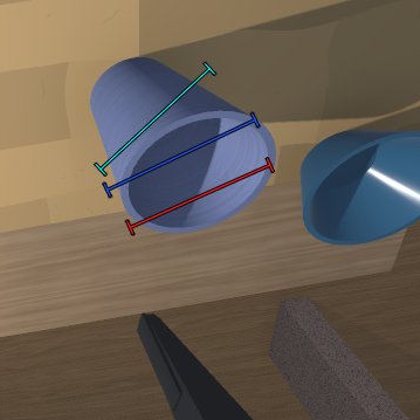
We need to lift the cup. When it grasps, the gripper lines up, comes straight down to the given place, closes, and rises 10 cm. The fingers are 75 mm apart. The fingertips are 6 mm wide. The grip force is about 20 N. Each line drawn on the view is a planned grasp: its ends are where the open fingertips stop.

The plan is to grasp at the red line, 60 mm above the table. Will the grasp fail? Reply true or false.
true
